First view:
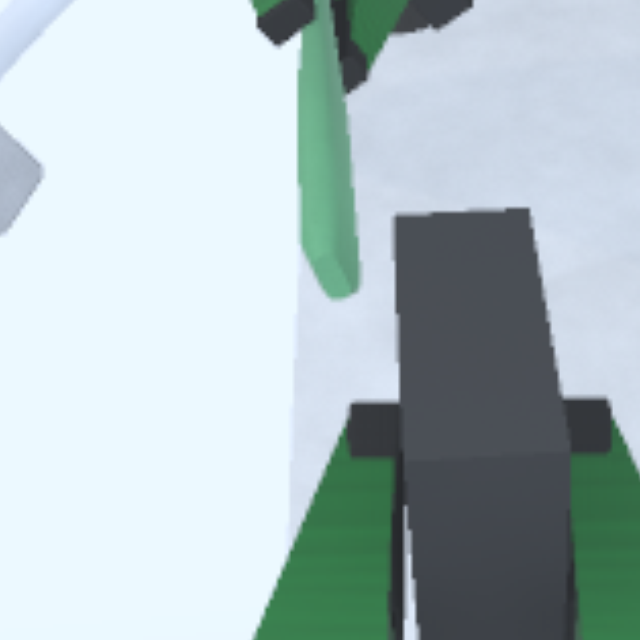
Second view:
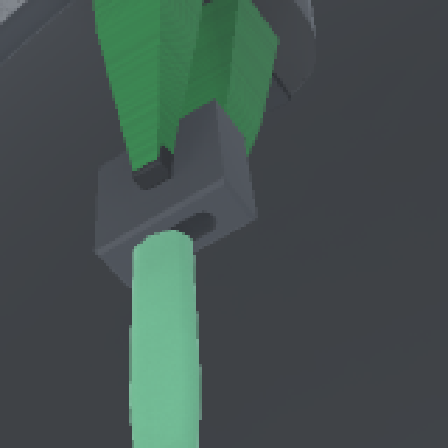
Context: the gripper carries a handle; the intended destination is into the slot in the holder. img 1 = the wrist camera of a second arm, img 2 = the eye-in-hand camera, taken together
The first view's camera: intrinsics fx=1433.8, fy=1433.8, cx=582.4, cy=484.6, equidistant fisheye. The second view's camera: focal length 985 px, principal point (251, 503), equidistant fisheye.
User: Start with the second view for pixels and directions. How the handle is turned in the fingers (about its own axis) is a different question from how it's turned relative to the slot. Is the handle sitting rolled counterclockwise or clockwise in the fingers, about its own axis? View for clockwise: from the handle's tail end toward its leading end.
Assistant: counterclockwise

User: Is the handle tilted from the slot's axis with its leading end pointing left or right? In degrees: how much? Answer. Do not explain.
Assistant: 1 deg right

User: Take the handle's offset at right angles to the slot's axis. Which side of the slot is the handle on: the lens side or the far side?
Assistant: the lens side

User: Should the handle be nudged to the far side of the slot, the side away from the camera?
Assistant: Yes

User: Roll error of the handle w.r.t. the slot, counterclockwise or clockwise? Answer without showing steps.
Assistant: clockwise

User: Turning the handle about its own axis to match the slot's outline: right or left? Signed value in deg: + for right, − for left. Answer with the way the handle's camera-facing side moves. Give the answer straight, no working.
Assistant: -17

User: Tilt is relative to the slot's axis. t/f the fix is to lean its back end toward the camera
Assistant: false
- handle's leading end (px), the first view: (331, 278)
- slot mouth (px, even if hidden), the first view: (467, 368)
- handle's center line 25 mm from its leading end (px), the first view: (326, 182)
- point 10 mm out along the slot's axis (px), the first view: (462, 318)
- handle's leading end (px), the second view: (163, 238)
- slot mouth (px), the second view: (190, 230)
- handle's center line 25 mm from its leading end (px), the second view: (163, 309)
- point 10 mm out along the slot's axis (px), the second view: (191, 254)
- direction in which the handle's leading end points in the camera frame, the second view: [-0.07, -0.76, 0.64]
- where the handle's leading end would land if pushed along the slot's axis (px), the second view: (161, 177)
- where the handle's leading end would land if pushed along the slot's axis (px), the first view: (330, 396)

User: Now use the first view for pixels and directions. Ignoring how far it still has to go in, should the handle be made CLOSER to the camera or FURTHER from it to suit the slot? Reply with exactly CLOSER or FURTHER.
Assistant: CLOSER
